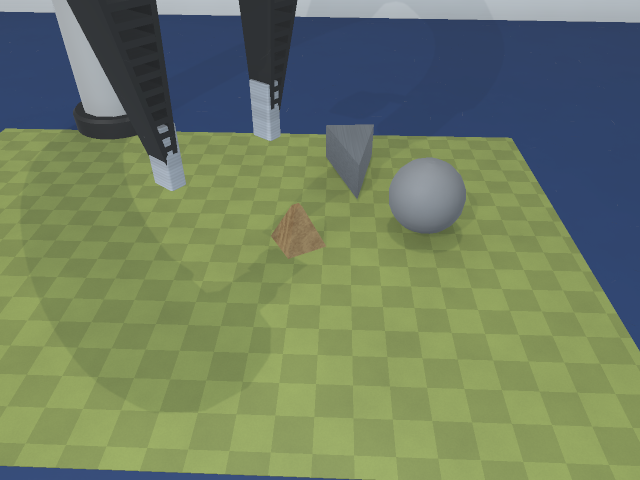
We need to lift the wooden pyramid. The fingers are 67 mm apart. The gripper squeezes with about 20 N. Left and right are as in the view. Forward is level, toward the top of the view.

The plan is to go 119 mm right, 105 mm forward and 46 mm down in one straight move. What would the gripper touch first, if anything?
Nothing
